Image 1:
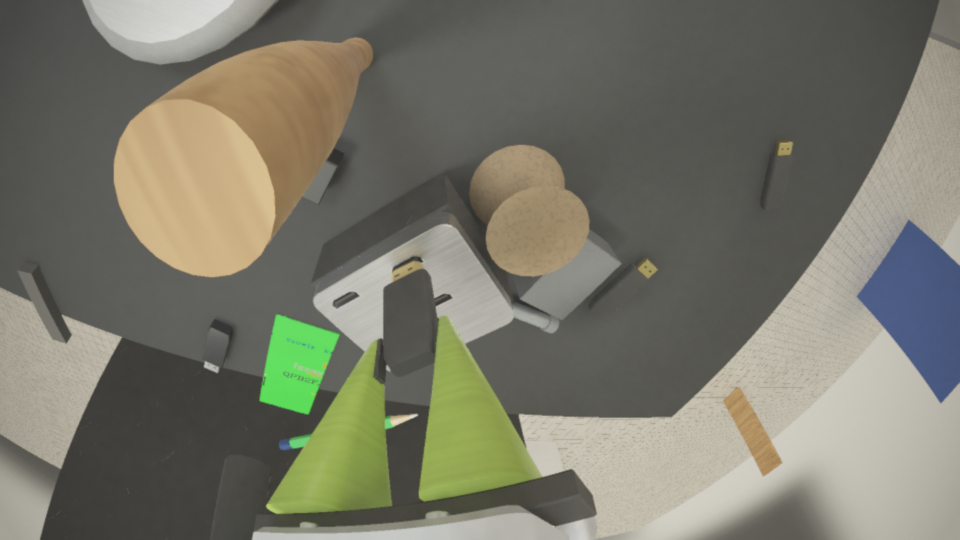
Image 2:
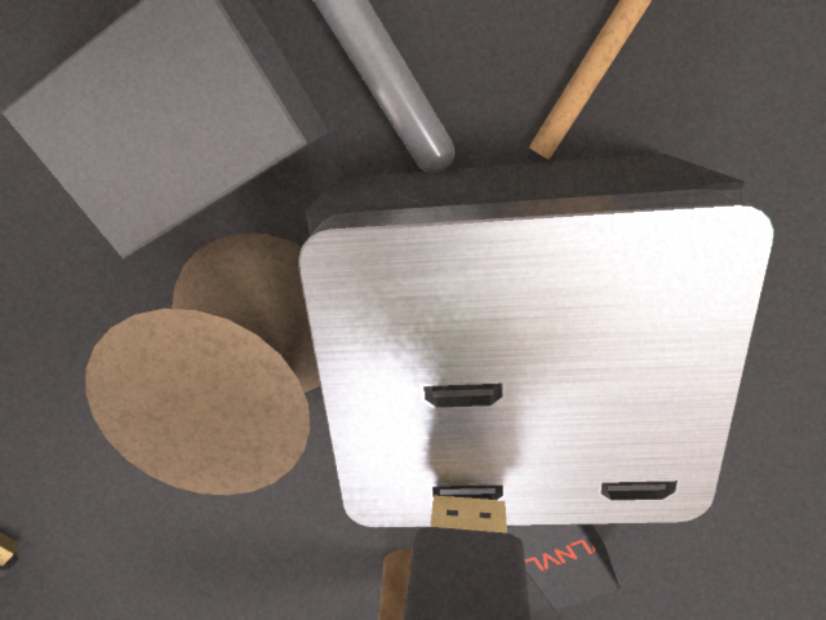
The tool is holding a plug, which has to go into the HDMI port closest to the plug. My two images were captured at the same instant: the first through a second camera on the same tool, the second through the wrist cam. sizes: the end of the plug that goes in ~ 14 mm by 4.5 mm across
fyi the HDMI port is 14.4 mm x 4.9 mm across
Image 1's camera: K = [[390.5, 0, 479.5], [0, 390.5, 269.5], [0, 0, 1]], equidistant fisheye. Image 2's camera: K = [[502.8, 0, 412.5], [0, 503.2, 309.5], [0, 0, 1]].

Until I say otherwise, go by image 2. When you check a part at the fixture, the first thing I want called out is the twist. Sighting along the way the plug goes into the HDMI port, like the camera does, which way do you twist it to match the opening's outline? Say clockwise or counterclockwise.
counterclockwise
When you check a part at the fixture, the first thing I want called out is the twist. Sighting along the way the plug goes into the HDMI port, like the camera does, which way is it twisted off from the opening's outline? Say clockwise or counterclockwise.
clockwise
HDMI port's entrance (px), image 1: x=406, y=265
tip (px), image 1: x=405, y=269
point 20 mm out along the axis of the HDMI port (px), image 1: x=405, y=297
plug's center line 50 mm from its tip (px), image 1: x=413, y=364
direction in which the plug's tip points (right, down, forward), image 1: [-0.19, -0.58, 0.79]
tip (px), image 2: x=468, y=505
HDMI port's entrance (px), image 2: x=467, y=494
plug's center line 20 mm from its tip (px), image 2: x=467, y=600
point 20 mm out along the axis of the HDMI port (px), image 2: x=473, y=584
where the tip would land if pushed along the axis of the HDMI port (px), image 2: x=467, y=494
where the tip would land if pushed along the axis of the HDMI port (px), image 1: x=406, y=265
